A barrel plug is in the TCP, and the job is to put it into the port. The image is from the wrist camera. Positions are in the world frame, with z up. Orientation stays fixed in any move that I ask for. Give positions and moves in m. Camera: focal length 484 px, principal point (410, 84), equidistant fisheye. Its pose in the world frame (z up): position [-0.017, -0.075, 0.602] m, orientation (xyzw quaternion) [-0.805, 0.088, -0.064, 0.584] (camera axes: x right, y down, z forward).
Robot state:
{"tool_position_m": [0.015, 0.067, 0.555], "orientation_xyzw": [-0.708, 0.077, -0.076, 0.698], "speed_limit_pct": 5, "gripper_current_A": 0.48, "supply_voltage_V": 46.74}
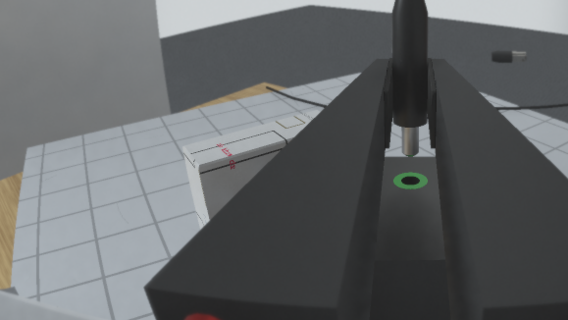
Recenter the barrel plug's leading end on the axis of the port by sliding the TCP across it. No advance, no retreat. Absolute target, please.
[0.015, 0.066, 0.555]
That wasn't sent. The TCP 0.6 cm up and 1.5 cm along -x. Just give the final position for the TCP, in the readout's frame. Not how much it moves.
[0.000, 0.067, 0.561]
